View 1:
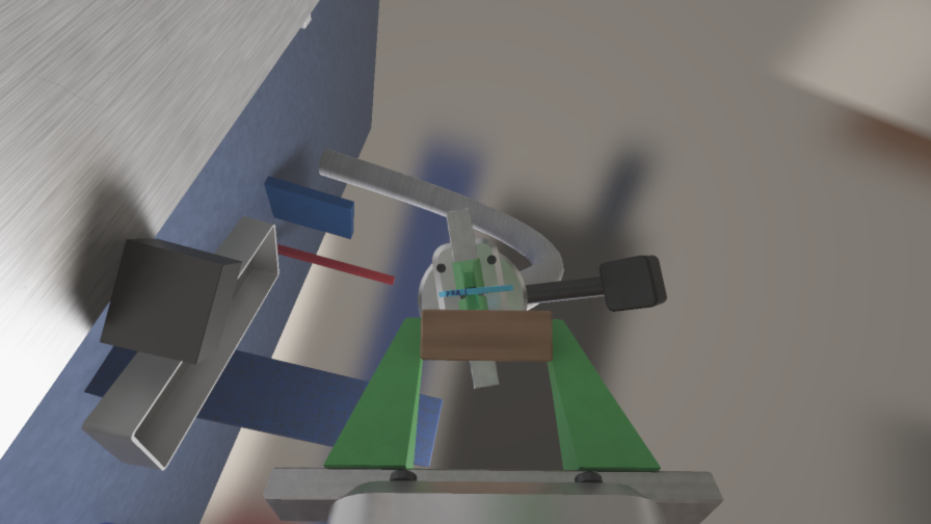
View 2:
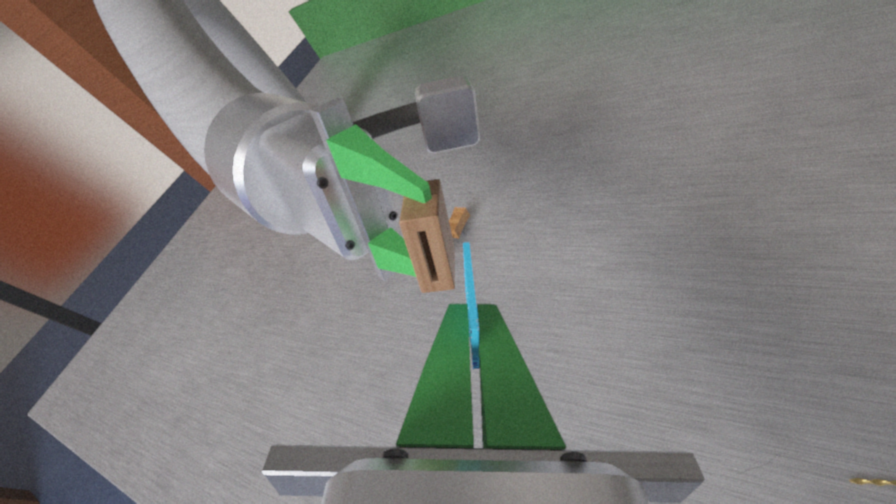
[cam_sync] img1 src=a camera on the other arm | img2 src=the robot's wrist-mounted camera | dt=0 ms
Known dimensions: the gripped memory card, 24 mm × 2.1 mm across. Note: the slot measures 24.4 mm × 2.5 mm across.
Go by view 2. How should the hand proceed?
Swing the gripped memory card's back end 3° left and 7° closer to the camera, pivoting on its leading end. Turn it 6° counterclockwise, as seen from its back end. Shift the gripped memory card 13.3 mm left and 1.7 mm farther from the camera. Then slide it straight in.

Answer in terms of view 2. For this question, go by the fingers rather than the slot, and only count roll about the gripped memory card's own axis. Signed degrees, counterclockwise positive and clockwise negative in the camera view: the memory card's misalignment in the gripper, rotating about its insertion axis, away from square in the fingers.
4°
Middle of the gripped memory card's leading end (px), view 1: [479, 290]
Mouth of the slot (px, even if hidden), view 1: [482, 330]
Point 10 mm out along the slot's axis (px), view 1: [480, 329]
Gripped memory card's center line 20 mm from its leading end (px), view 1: [471, 291]
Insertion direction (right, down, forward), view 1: [0.01, -0.12, -0.99]
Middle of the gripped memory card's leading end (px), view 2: [467, 265]
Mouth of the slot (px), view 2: [429, 258]
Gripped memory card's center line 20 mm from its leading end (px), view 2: [472, 315]
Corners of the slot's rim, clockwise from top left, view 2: [418, 232], [425, 231], [439, 281], [432, 282]
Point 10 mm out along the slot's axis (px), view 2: [427, 278]
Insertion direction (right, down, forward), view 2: [0.00, -0.66, 0.75]
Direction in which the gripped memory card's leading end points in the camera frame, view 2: [-0.04, -0.75, 0.67]
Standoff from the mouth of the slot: 5.6 mm
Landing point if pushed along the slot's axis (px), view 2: [466, 255]
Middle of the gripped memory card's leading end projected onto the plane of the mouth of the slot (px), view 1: [480, 289]

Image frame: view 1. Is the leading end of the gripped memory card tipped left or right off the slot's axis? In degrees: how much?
8° right
